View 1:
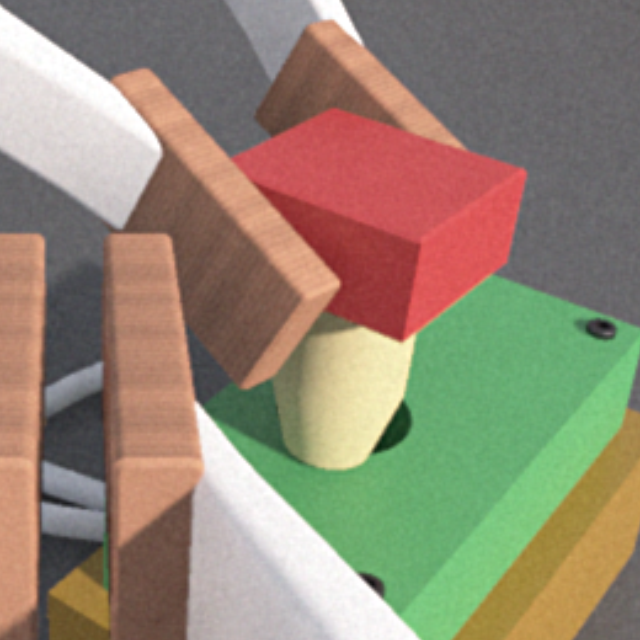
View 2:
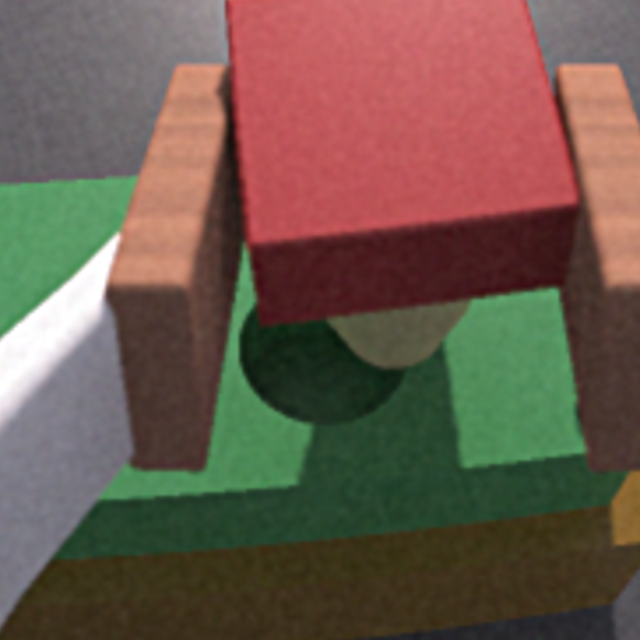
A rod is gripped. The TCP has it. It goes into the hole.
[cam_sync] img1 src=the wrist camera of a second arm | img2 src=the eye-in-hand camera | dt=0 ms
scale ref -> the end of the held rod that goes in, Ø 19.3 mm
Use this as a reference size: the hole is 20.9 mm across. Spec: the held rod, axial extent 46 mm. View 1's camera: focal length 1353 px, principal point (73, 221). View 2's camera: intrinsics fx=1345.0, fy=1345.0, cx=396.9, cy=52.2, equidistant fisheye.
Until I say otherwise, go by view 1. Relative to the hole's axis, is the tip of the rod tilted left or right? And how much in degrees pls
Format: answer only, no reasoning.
left, 2 deg
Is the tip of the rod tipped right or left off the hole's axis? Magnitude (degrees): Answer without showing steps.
left, 2 deg
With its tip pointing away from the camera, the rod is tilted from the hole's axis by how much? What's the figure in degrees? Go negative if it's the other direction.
-4
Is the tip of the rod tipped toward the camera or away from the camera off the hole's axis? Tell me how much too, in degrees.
toward, 4 deg
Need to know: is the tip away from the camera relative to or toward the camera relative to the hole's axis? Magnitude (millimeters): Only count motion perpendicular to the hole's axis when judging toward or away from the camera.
toward, 9.0 mm
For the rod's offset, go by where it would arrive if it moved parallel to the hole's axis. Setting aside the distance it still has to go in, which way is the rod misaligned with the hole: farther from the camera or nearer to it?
Nearer
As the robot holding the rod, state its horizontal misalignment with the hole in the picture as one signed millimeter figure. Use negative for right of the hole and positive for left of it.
+2.0 mm
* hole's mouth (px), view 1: (343, 412)
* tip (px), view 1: (326, 443)
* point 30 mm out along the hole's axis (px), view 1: (363, 246)
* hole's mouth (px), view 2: (323, 347)
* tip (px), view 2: (394, 322)
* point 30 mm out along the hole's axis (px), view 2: (332, 214)
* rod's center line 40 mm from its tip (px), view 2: (393, 129)
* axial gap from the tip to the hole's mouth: 0.6 mm
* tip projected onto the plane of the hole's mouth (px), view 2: (393, 324)
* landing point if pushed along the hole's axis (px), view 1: (325, 446)
